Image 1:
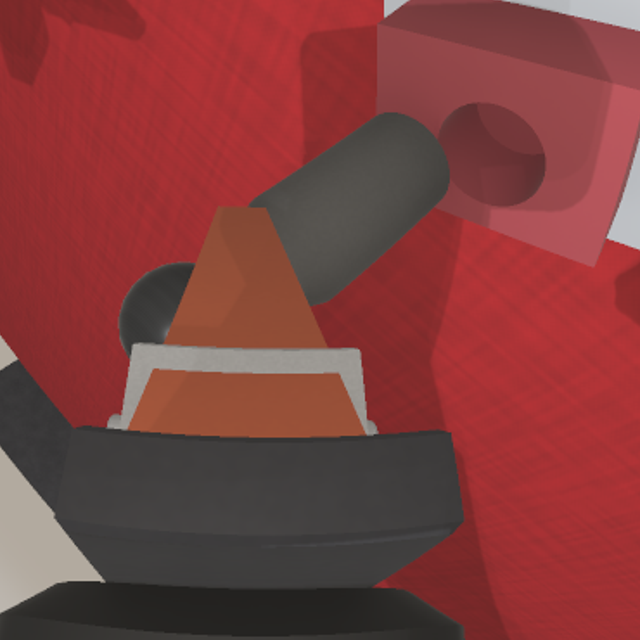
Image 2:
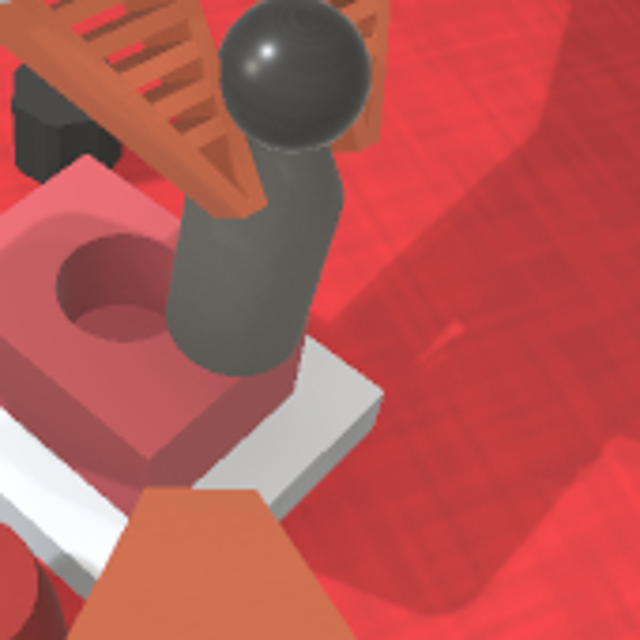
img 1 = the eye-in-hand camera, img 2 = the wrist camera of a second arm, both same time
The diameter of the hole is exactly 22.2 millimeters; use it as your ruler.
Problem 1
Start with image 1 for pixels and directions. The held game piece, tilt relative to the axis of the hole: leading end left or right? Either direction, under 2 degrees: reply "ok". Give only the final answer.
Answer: right

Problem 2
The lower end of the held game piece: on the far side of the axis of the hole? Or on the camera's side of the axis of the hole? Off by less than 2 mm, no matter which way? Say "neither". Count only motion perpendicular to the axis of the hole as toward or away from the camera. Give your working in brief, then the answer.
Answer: Image 1: leading end at (405, 160), hole at (490, 156)
Image 2: leading end at (234, 318), hole at (124, 286)
Let g be the gap along the axis, d the offset away from image 1's camera, and s the offset to the right in image 1
s ≈ -12.2 mm
In image 1 it looks 10.8 mm out along the axis: 0.64 g + 0.77 d + 0.06 s = 10.8
In image 2 it looks 17.4 mm across the axis (right is positive): 0.94 d - 0.34 s = 17.4
Solving: g = 1.1 mm, d = 14.1 mm
Final answer: far side

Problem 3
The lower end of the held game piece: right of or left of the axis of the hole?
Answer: left
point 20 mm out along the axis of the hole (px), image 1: (441, 220)
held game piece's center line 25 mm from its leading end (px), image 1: (323, 226)
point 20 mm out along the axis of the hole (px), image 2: (126, 202)
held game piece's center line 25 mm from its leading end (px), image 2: (257, 223)
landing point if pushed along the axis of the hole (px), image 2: (233, 322)
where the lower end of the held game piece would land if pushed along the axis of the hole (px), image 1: (407, 157)

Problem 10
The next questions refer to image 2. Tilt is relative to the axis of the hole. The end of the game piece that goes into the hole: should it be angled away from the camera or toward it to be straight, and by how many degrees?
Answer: Toward the camera, 4°

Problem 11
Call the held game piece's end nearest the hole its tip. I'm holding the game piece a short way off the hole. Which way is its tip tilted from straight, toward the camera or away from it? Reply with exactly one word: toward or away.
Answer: away

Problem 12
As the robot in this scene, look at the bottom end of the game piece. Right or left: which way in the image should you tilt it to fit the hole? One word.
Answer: right

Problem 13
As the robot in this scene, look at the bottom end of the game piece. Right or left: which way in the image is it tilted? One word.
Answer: left
